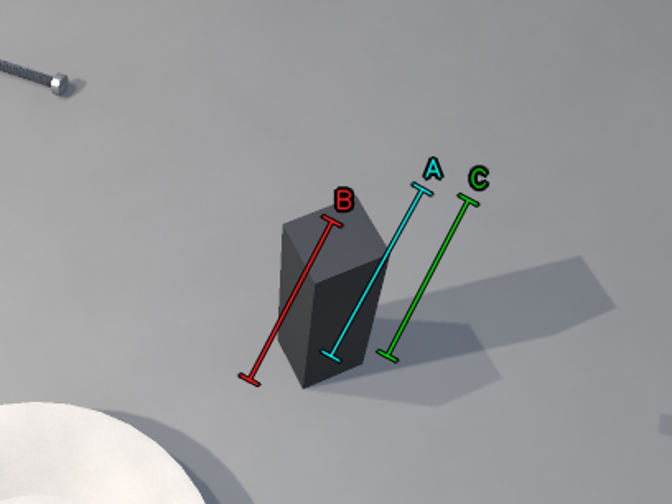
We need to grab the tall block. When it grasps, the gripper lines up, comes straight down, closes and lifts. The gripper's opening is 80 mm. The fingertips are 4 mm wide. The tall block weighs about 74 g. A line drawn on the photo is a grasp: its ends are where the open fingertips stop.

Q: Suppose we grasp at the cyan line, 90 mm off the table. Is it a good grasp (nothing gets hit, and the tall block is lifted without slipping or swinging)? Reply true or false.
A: false
